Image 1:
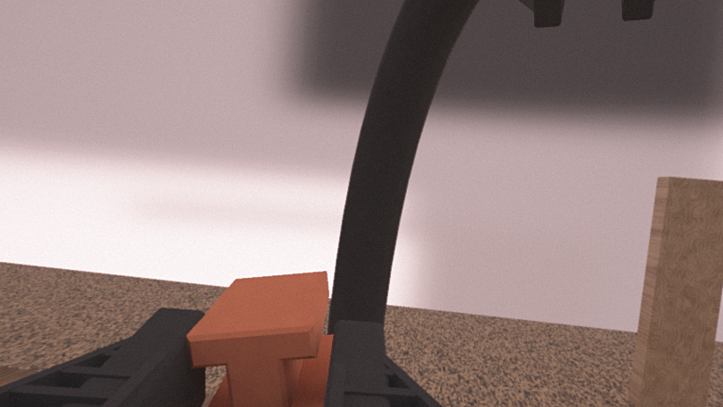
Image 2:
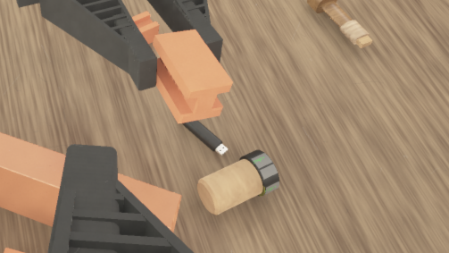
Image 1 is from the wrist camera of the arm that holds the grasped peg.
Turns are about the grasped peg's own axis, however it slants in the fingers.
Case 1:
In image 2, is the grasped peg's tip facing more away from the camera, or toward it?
toward
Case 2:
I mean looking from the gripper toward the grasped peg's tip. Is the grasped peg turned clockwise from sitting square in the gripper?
no
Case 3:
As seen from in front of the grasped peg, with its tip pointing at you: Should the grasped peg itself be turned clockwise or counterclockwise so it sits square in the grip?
counterclockwise
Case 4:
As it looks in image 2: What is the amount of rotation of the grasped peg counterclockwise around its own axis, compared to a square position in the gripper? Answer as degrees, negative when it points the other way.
-9
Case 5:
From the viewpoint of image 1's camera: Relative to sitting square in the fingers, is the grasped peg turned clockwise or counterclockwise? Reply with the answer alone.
counterclockwise
